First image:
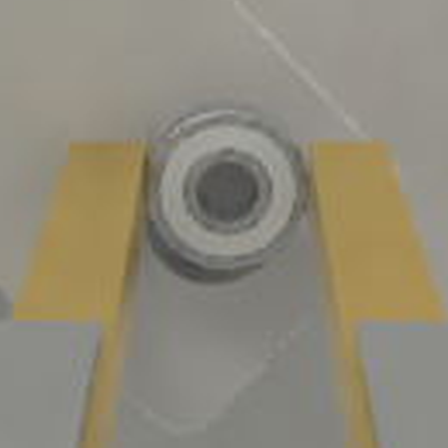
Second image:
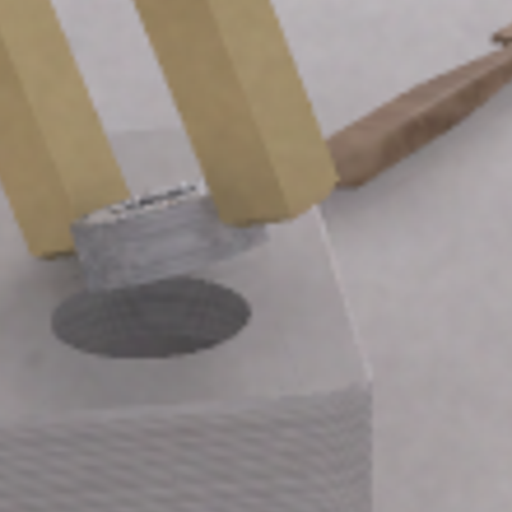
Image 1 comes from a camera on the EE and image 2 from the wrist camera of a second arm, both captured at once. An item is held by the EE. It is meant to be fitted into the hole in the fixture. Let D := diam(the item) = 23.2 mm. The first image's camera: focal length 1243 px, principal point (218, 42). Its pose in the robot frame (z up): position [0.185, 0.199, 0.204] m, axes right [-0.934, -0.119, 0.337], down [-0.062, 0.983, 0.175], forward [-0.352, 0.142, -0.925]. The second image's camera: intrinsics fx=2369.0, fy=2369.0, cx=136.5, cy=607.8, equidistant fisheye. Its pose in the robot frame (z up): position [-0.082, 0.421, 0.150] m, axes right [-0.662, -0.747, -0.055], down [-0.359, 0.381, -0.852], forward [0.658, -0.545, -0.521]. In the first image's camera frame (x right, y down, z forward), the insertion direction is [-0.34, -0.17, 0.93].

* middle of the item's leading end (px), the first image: (227, 177)
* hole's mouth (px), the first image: (220, 209)
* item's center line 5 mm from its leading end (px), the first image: (227, 186)
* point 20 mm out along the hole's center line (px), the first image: (269, 252)
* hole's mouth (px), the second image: (150, 316)
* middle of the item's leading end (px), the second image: (179, 261)
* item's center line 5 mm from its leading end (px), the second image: (167, 222)
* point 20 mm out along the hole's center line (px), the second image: (141, 161)
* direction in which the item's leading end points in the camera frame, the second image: [0.28, 0.92, 0.26]
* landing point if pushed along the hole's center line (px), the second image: (181, 296)
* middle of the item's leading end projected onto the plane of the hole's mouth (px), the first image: (216, 169)
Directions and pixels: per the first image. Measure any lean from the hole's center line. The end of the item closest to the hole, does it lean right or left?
It leans right.
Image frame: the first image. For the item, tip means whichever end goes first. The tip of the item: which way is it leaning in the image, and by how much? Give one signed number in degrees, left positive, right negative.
-20.1°
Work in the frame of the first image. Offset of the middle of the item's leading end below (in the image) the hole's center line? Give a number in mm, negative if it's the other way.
-6.5
